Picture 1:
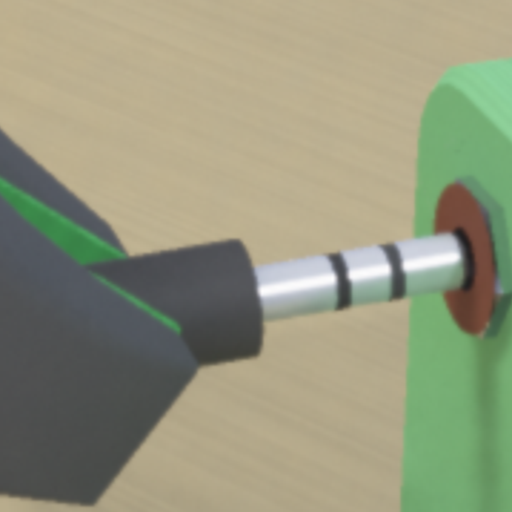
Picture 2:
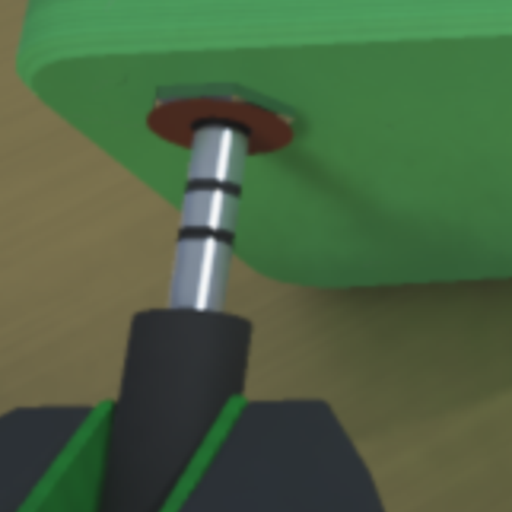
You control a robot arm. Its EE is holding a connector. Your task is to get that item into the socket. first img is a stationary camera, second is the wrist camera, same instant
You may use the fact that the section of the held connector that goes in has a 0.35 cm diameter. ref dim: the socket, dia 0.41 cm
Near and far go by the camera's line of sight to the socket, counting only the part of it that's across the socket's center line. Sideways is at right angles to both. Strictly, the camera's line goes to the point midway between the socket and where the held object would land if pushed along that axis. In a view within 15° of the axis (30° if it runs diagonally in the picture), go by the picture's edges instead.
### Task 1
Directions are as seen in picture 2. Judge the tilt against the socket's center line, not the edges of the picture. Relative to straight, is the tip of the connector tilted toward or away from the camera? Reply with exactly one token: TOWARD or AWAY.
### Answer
TOWARD

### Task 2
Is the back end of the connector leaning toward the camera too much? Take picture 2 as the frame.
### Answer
No
